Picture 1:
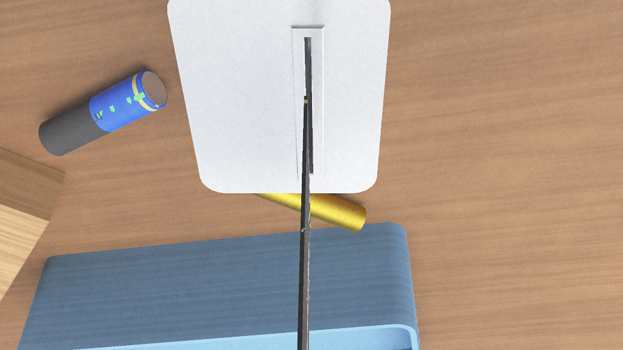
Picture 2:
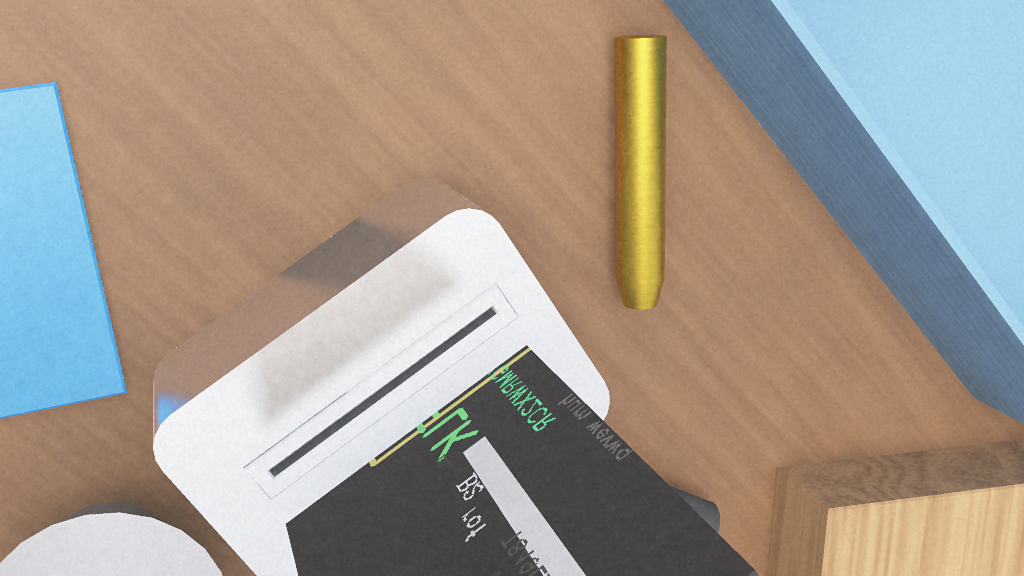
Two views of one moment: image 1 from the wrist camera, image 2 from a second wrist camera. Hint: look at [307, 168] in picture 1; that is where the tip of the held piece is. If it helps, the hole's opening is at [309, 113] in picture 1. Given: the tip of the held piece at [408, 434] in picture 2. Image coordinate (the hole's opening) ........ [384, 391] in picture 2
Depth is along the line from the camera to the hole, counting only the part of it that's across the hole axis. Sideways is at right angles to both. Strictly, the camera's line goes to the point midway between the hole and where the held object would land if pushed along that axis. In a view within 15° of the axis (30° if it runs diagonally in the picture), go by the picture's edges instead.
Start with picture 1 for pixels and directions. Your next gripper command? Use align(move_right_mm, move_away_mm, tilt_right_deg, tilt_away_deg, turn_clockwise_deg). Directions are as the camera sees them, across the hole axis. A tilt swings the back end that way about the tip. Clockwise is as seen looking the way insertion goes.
align(0.1, 0.0, 0, 0, 0)
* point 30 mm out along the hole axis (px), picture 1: [307, 188]
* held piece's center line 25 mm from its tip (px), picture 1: [306, 240]
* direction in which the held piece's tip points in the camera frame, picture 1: [0.01, -0.74, 0.67]
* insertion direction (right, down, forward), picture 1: [0.01, -0.74, 0.67]
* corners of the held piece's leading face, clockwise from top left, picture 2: [291, 518], [520, 349], [522, 352], [294, 522]
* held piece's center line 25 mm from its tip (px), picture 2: [440, 492]
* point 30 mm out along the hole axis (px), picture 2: [416, 449]
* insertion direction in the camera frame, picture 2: [-0.29, -0.25, 0.92]
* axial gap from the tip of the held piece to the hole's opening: 23 mm
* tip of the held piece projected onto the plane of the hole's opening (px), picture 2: [384, 392]
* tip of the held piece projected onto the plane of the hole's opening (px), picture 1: [308, 112]
